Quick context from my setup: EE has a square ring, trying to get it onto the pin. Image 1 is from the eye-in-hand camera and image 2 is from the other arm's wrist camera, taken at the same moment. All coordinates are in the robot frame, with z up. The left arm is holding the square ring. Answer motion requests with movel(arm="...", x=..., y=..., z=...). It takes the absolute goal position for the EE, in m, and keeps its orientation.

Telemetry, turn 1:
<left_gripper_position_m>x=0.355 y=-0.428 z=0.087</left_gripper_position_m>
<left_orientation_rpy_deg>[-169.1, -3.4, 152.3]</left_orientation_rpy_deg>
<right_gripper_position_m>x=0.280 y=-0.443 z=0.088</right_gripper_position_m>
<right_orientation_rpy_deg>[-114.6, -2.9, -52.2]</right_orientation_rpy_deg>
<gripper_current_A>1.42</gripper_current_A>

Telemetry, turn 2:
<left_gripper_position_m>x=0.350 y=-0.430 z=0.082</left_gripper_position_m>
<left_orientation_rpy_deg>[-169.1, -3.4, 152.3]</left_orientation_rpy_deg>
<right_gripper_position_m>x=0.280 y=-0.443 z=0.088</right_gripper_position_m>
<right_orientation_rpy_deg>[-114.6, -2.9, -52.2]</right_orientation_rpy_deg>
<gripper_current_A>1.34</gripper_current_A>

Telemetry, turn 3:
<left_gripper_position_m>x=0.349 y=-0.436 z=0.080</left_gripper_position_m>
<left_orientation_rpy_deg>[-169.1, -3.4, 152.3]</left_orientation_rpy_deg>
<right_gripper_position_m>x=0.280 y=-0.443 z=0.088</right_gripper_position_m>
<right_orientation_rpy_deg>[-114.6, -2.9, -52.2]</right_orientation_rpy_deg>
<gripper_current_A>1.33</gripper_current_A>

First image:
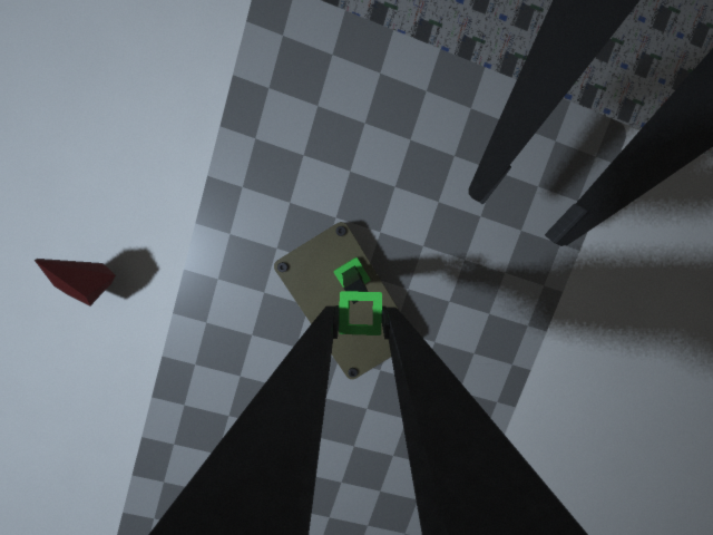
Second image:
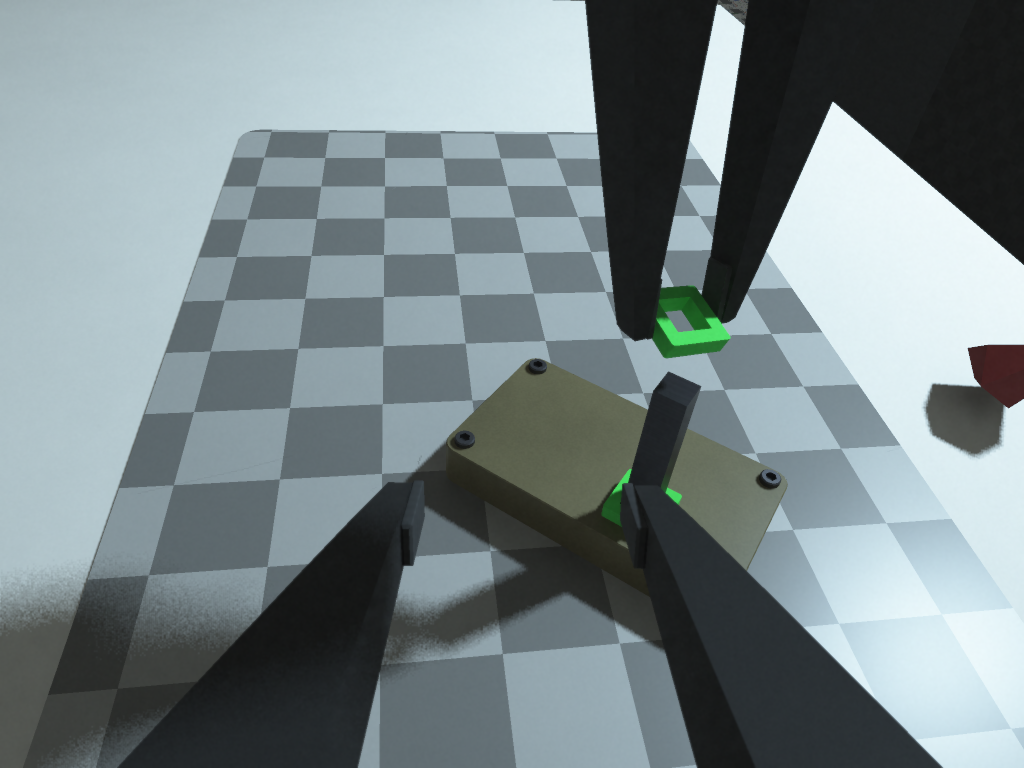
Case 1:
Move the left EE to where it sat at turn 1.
movel(arm="left", x=0.355, y=-0.428, z=0.087)

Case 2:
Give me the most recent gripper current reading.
1.33 A
